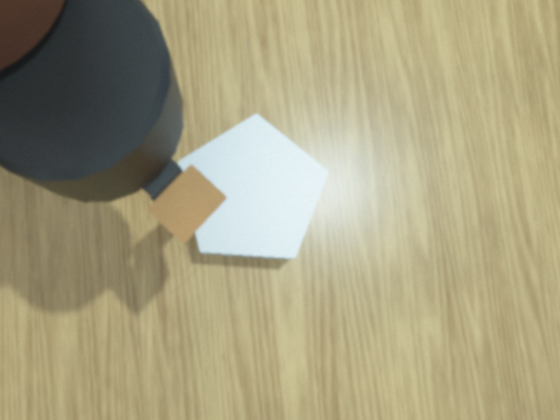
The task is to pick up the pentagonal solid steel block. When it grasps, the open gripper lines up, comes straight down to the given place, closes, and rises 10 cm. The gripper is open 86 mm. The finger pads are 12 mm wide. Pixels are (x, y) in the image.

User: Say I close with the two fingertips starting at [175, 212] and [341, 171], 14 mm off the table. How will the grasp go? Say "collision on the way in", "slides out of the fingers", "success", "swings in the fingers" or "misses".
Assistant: success
